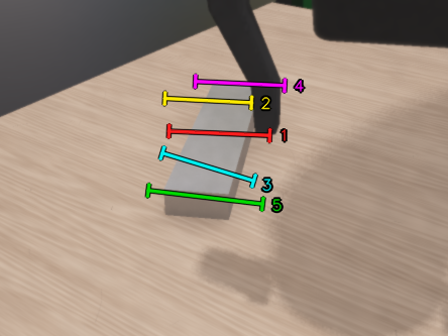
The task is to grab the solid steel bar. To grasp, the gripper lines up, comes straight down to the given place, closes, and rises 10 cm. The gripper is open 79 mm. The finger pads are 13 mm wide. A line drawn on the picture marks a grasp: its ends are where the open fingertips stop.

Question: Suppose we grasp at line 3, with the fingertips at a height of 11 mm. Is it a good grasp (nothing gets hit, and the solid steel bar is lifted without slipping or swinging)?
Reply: No
